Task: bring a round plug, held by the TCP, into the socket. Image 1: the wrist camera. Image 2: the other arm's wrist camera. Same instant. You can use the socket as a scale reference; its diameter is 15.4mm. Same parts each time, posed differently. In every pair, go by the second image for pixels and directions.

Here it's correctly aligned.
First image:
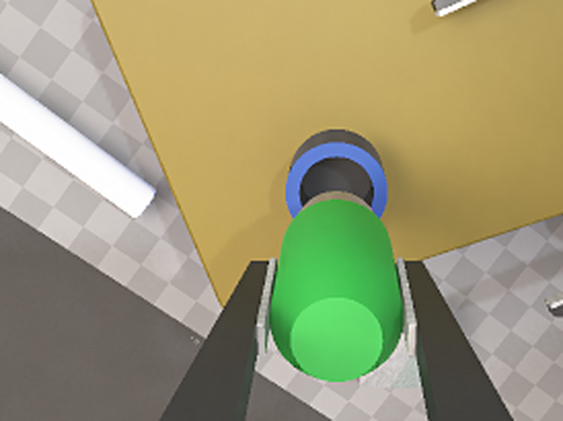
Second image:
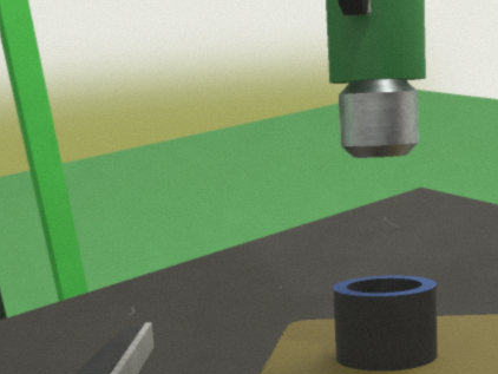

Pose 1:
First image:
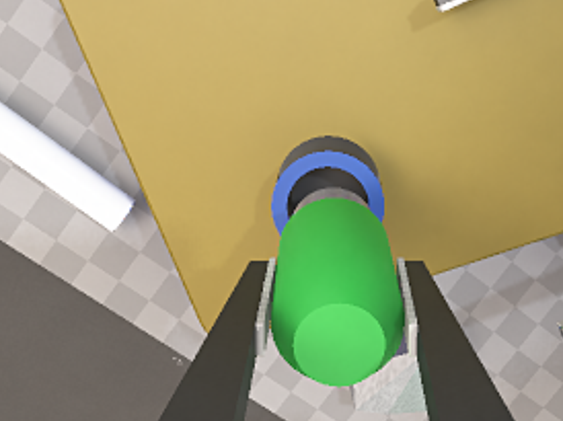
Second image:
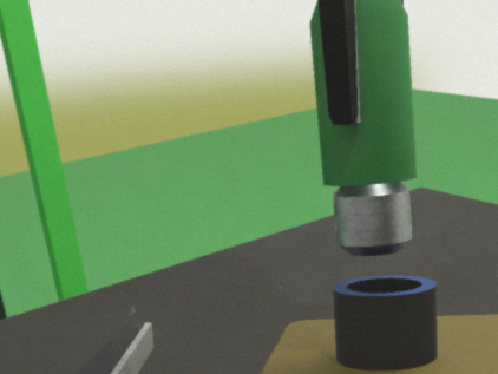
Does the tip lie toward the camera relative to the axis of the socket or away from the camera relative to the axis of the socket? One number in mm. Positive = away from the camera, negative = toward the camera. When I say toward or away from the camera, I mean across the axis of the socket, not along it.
-0.3
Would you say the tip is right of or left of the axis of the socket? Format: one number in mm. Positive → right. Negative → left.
-1.6
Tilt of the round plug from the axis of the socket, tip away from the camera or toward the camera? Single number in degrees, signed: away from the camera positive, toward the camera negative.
0.5
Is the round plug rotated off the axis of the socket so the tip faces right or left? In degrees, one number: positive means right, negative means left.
2.0

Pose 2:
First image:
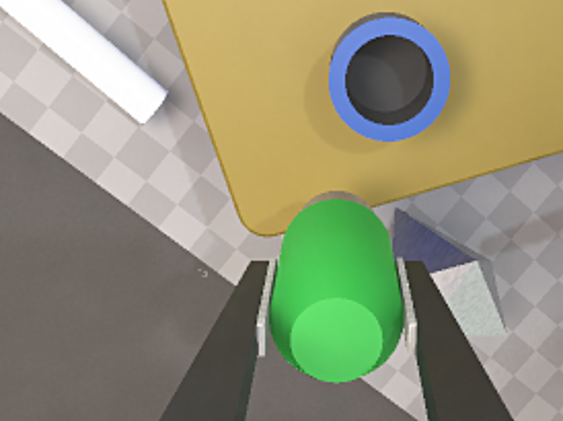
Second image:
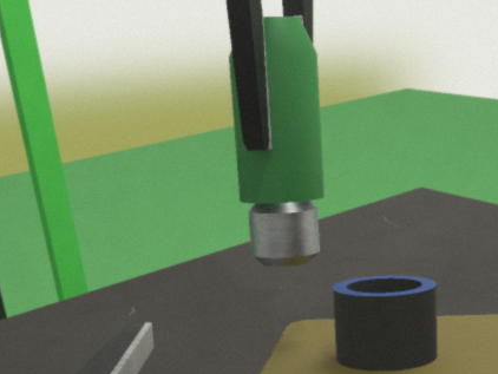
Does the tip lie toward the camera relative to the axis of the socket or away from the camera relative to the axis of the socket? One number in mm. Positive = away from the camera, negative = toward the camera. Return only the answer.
18.2
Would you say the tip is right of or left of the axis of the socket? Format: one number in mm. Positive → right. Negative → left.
-20.5
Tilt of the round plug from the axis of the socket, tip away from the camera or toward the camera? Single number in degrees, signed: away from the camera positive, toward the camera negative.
0.0
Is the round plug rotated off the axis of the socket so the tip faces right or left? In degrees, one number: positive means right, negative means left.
0.0

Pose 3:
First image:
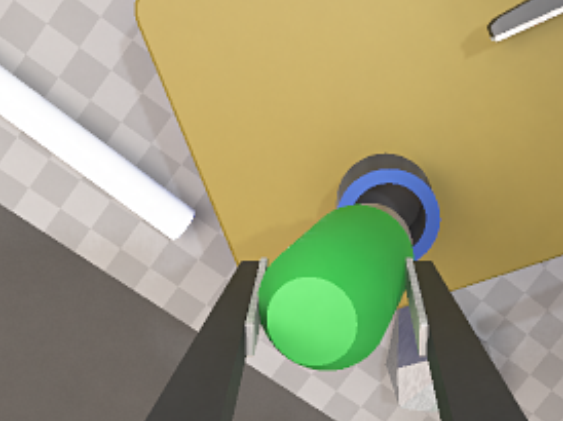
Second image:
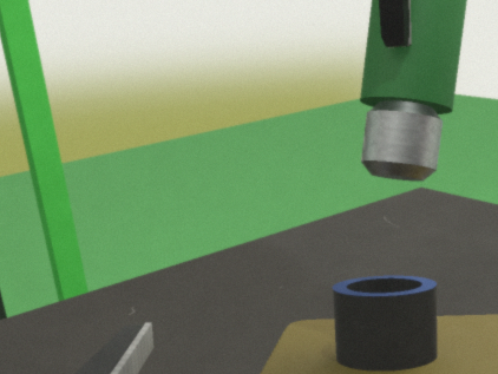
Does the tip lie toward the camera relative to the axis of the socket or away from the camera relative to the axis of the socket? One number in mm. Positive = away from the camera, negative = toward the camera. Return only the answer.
3.2
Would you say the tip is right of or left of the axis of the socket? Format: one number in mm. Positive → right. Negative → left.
3.3
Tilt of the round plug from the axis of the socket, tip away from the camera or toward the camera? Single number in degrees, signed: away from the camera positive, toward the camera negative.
-8.4
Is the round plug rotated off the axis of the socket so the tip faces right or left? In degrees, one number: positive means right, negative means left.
-8.9
